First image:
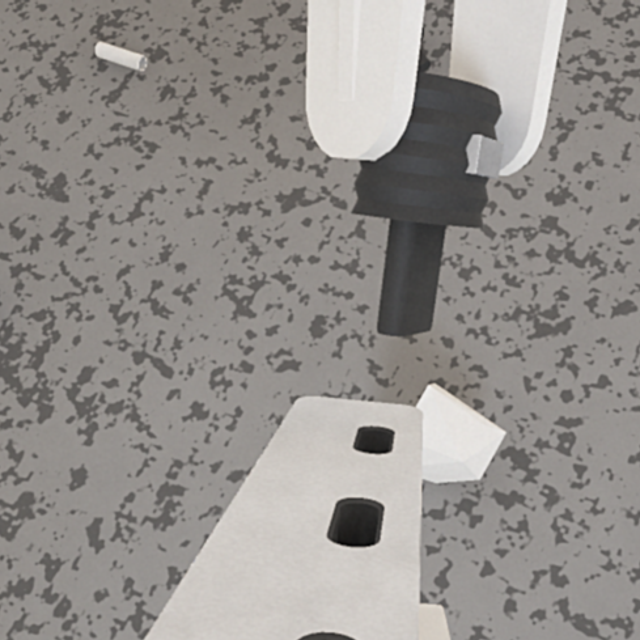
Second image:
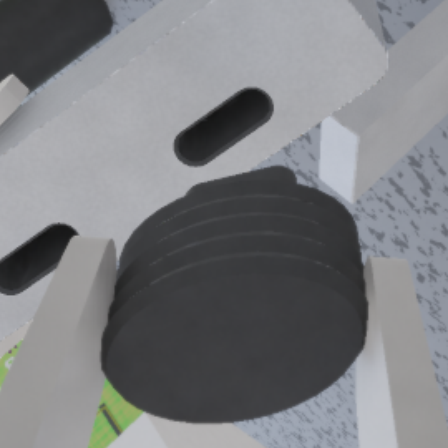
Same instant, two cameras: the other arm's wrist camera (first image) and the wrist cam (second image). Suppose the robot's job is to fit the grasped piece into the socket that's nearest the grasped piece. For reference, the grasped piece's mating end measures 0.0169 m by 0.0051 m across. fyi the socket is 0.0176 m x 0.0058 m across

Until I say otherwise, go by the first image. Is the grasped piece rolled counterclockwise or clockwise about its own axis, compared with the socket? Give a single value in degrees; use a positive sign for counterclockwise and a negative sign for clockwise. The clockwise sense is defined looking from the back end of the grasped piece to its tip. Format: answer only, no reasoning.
-23

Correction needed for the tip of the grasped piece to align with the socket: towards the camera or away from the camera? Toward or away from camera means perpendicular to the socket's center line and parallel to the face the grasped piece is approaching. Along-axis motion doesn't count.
towards

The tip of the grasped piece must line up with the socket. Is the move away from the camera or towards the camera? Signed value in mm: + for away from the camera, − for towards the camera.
-2

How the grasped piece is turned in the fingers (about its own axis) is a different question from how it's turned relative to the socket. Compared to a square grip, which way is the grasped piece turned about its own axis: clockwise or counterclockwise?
counterclockwise

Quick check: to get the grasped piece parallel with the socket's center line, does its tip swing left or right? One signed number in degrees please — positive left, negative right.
-2

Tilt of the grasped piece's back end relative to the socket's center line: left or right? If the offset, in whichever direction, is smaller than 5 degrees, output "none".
none
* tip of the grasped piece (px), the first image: (404, 331)
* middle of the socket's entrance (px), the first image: (374, 439)
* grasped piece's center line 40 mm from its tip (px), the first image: (436, 87)
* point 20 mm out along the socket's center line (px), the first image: (384, 329)
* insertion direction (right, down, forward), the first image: [-0.08, 0.95, 0.31]
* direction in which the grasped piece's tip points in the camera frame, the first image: [-0.11, 0.95, 0.30]
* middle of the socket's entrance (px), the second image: (223, 127)
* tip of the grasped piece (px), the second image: (240, 188)
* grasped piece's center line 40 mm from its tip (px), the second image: (234, 350)
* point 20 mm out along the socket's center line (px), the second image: (214, 180)
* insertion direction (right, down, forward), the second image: [0.02, -0.34, 0.94]
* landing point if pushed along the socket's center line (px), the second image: (246, 136)
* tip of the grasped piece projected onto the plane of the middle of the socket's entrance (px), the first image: (394, 438)
